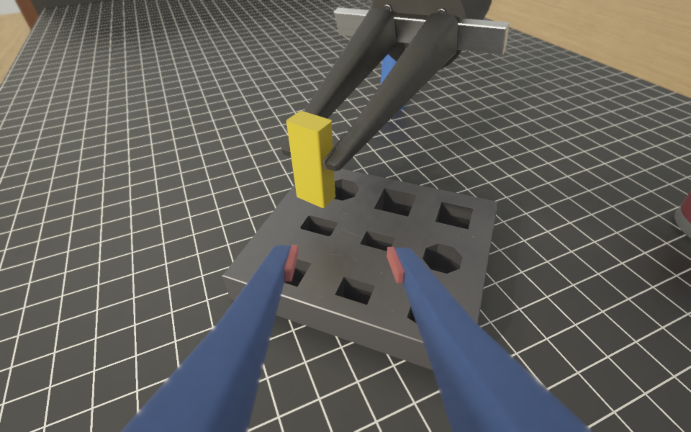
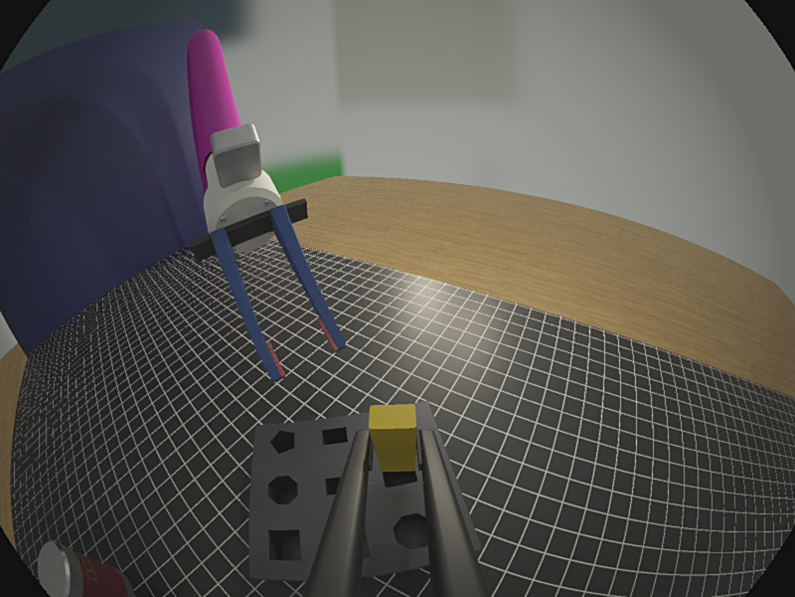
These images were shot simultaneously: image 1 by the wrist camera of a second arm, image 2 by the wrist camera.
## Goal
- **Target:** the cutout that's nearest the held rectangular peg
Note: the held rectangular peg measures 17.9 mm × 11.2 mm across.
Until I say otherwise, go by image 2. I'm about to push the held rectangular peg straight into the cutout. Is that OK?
No. Roll the held rectangular peg 11.6° anticlockwise, as seen from its top. Then guide it straight in.
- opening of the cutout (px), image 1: (319, 225)
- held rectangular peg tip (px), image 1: (316, 196)
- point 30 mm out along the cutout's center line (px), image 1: (314, 182)
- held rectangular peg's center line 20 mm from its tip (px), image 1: (313, 164)
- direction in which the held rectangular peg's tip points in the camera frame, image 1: [0.03, 0.73, 0.68]
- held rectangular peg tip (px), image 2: (398, 461)
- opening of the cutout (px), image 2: (399, 475)
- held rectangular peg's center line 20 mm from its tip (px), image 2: (395, 444)
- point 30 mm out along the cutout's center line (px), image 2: (397, 454)
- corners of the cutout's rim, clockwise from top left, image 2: (381, 469), (413, 463), (418, 481), (385, 488)
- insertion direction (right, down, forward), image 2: [0.04, 0.83, 0.55]
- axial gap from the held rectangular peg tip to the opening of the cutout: 21 mm
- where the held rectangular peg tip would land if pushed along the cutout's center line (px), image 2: (399, 475)
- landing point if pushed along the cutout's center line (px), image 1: (318, 225)
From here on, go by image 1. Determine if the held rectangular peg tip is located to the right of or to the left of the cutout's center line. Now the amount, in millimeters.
0 mm
